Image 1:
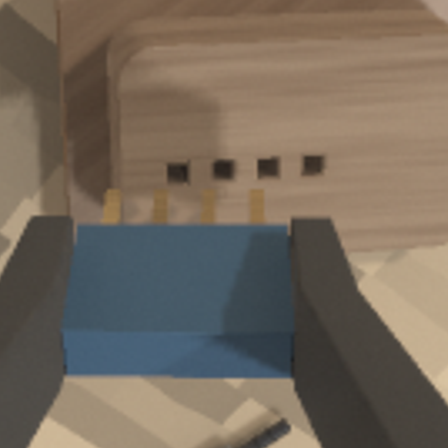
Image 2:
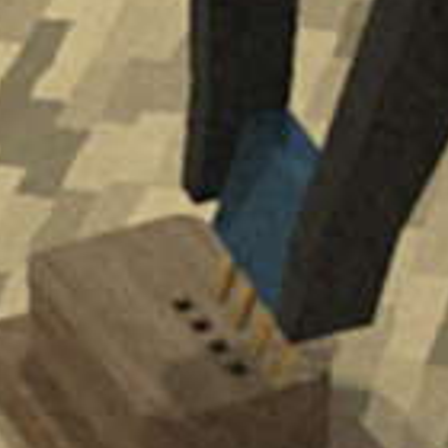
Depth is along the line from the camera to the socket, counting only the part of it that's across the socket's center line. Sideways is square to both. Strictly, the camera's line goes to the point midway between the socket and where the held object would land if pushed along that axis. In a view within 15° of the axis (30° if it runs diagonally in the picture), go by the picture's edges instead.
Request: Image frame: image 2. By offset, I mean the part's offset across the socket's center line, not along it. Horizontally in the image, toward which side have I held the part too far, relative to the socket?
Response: The right.

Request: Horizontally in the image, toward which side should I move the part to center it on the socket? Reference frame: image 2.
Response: The left.

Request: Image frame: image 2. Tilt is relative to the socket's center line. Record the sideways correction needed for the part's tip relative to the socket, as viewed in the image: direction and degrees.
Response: Right, 17°

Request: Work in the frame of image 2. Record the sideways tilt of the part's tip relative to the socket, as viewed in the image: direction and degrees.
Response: Left, 17°

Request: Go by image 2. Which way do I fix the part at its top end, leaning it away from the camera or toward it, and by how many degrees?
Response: Away from the camera, 3°

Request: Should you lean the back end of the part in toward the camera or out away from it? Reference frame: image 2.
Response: away

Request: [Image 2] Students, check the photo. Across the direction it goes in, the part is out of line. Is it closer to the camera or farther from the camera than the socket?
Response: Closer
